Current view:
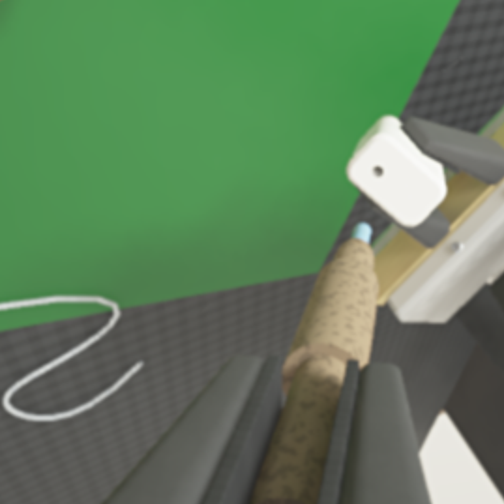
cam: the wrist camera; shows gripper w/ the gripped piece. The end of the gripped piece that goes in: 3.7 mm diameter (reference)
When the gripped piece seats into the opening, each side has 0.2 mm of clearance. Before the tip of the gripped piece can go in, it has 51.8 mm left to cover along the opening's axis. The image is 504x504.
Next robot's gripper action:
It's lined up and straight, so push it straight in.
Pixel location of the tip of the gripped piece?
x=362, y=230
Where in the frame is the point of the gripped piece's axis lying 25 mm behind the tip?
x=349, y=280
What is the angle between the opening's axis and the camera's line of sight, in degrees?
15
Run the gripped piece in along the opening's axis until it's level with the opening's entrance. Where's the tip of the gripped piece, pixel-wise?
x=377, y=171
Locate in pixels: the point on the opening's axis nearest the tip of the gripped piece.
x=362, y=230
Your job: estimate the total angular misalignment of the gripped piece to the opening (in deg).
0
